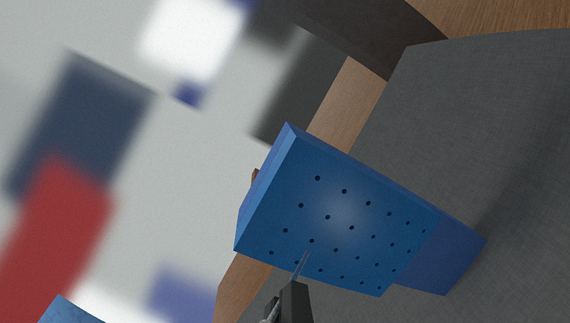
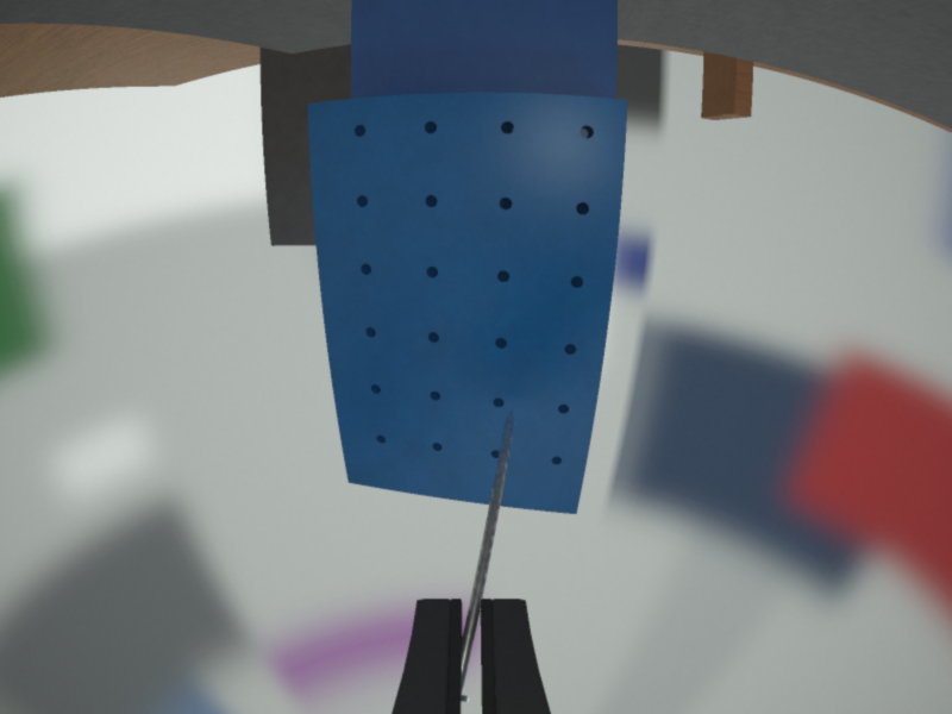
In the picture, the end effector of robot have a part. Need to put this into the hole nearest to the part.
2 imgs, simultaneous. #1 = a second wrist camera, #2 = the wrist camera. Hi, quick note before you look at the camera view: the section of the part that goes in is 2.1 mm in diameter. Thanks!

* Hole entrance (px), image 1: [311, 240]
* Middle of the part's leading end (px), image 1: [309, 249]
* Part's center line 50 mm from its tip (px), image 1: [275, 311]
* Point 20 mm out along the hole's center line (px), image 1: [320, 268]
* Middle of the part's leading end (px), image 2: [511, 410]
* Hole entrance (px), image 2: [498, 402]
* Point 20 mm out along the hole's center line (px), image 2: [483, 459]
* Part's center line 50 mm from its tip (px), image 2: [464, 654]
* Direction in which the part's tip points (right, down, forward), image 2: [0.19, -0.77, 0.61]
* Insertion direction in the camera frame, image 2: [0.19, -0.43, 0.88]
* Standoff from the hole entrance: 2.7 mm
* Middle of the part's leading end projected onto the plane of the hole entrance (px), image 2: [513, 404]
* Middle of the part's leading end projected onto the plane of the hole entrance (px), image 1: [308, 245]
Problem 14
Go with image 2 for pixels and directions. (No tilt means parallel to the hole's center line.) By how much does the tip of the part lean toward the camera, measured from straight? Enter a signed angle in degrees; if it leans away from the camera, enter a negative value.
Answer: 25°
